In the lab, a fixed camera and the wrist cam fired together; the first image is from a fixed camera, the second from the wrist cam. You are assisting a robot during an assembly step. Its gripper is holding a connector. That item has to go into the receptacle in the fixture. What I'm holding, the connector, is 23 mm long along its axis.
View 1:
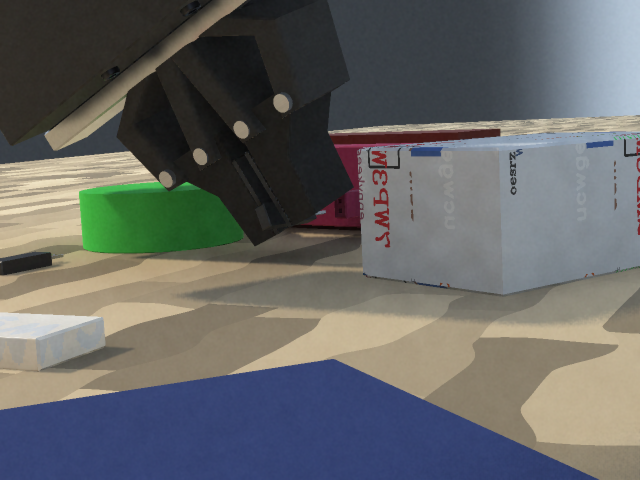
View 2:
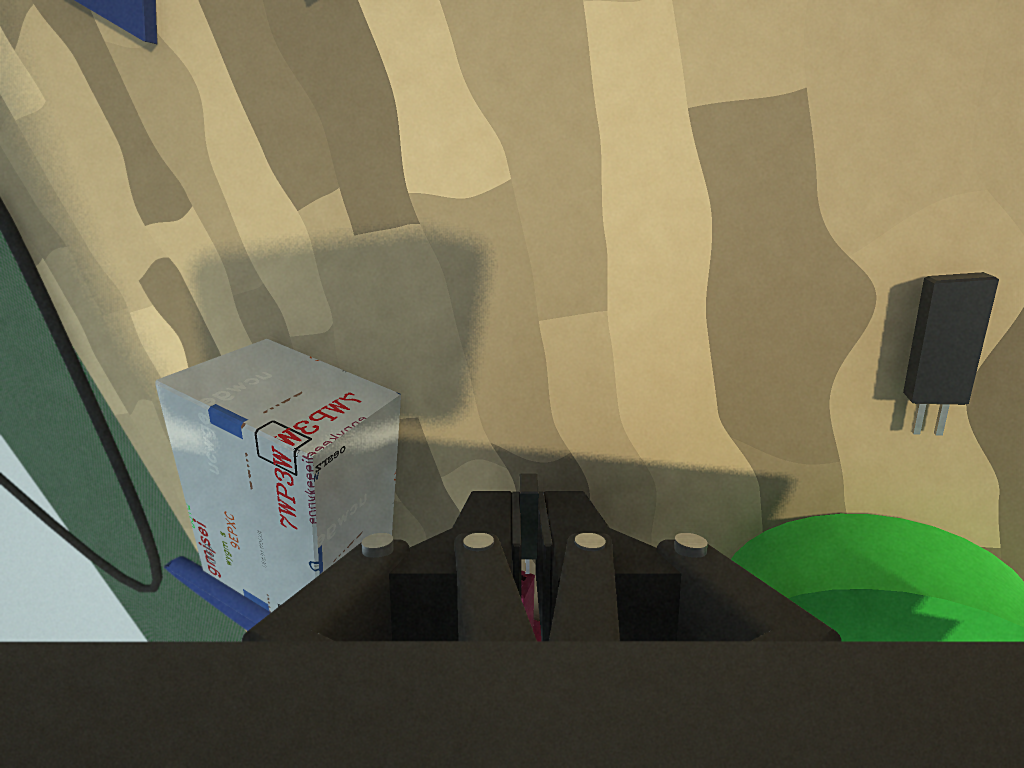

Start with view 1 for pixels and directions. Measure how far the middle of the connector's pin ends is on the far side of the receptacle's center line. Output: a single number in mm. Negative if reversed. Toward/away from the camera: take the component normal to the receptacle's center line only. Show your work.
View 1: tip at (323, 207), receptacle at (339, 205)
View 2: tip at (527, 567), receptacle at (520, 582)
Let g be the gap along the axis, d the offset away from view 1's camera, and s the offset downward in view 1
s ≈ -0.2 mm
In view 1 it looks 4.4 mm out along the axis: 0.65 g + 0.76 d = 4.4
In view 2 it looks 1.4 mm across the axis (right is positive): 0.97 d + 0.23 s = 1.4
Solving: g = 5.0 mm, d = 1.5 mm
So: 1.5

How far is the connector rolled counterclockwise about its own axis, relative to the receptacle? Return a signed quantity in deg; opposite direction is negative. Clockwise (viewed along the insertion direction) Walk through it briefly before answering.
Across its tip, its midline runs from (321, 201) to (325, 213)
Matched to the receptacle, that would run from (322, 201) to (323, 213)
So it's rolled about 23° counterclockwise
So: 23
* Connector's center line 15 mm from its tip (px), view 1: (284, 213)
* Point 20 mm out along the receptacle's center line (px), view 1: (289, 213)
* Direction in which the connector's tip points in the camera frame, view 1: [0.65, -0.13, 0.74]
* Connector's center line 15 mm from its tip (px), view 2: (528, 514)
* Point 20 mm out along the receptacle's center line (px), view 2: (521, 513)
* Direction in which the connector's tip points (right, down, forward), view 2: [0.00, 0.90, 0.43]
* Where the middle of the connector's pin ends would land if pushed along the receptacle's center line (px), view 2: (526, 584)
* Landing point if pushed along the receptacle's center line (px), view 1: (335, 205)
